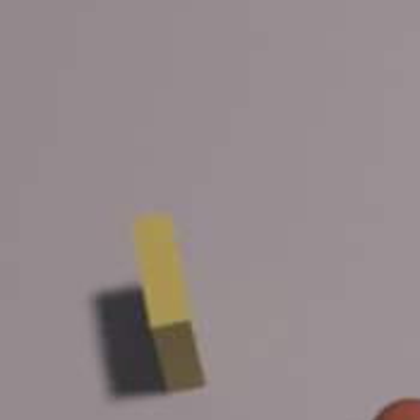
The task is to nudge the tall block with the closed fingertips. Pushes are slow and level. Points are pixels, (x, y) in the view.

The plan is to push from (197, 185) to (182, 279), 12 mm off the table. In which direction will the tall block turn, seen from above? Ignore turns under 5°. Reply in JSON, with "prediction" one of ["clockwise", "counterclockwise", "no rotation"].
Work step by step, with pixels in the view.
In the view, it goes mostly down.
The center of mass is at (169, 304). Projected to the push's height, it's at (174, 325).
The push's line passes through the center of mass.
Pushing down, through the center of mass, slides it with almost no turn.
Answer: {"prediction": "no rotation"}
